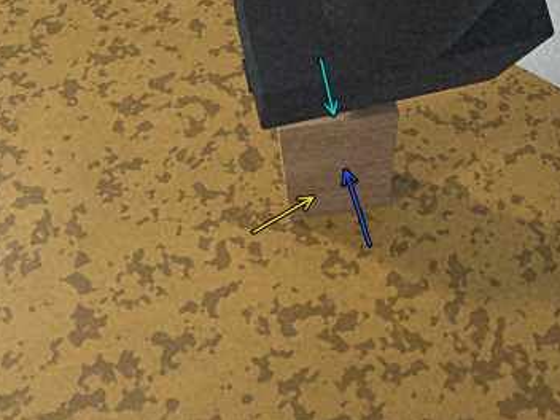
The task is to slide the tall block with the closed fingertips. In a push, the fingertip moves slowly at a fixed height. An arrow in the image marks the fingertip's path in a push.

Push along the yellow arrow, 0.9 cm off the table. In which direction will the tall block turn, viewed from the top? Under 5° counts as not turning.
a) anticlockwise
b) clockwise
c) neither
c

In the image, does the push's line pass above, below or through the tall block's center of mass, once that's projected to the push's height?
Through it

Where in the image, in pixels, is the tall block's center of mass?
(334, 149)
